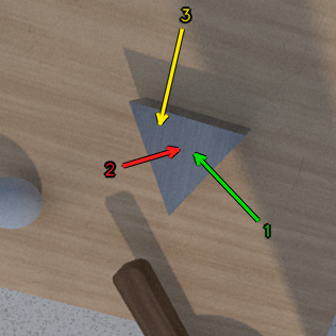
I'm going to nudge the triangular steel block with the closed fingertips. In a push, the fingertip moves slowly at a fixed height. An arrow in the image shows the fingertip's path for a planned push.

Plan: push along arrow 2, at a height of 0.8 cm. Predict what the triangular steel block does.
It slides along with almost no turn.
